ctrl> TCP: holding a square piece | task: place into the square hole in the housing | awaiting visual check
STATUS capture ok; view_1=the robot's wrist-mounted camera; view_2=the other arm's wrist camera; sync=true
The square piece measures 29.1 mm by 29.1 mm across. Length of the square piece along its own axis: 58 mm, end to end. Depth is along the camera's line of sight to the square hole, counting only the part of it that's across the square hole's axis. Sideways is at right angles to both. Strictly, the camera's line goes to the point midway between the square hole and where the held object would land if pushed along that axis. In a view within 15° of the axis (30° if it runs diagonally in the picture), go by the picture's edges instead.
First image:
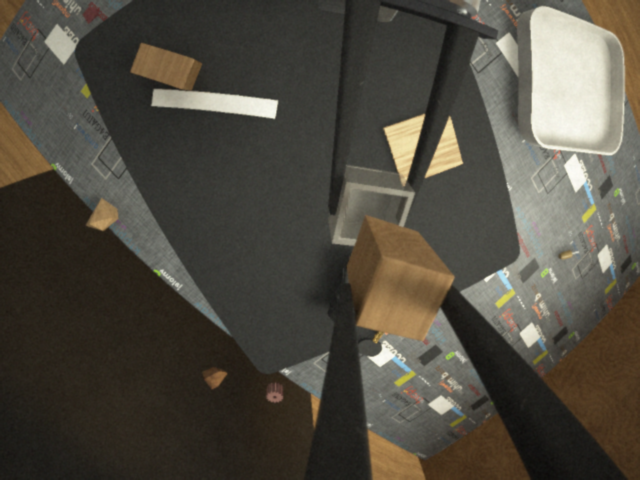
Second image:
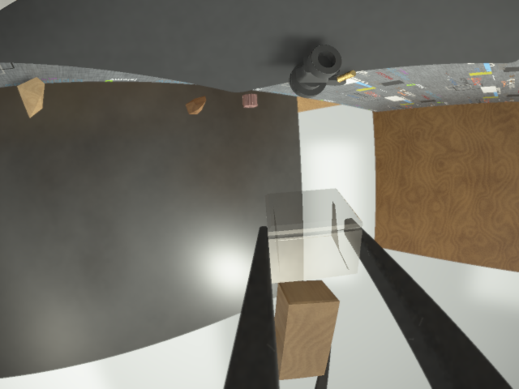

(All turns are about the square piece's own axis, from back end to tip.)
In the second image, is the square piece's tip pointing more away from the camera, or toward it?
toward
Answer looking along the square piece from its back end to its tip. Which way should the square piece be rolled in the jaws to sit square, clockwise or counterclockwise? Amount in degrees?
counterclockwise, 23°
